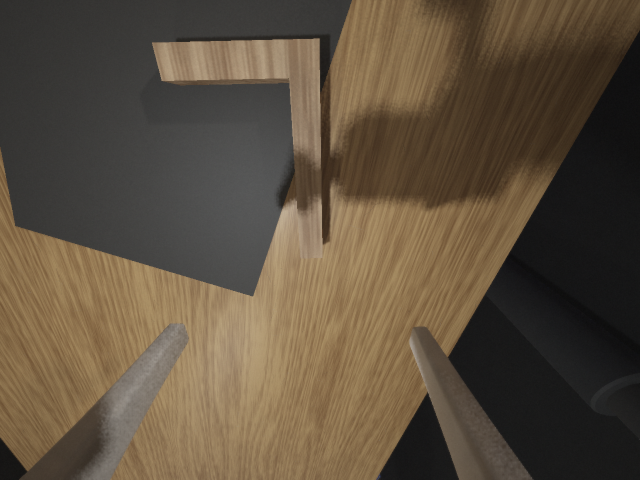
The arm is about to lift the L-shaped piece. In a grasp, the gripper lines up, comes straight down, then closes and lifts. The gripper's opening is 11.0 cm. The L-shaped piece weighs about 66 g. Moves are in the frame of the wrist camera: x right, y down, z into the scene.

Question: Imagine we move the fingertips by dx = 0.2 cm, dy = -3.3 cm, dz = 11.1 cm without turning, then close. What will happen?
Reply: It's held firmly, and lifts cleanly.

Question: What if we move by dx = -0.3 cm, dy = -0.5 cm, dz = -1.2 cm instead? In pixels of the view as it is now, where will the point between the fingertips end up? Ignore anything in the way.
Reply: (288, 331)

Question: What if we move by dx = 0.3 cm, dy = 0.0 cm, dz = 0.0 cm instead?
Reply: (304, 333)

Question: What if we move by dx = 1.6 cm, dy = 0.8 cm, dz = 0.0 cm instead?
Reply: (331, 350)

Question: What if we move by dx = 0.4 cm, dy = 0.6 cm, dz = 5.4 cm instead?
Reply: (310, 312)
